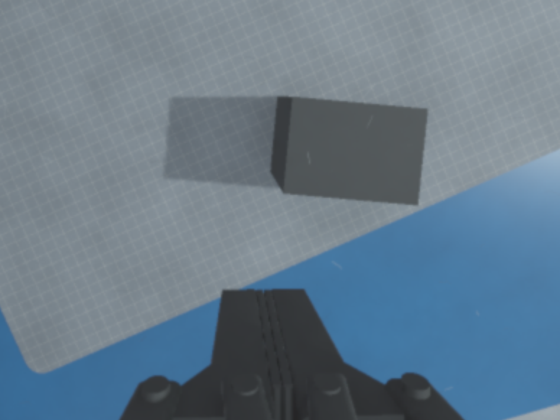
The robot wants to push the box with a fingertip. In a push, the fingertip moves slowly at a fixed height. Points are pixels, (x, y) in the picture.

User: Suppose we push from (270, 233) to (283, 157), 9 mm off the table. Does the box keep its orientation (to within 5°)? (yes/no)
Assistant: no
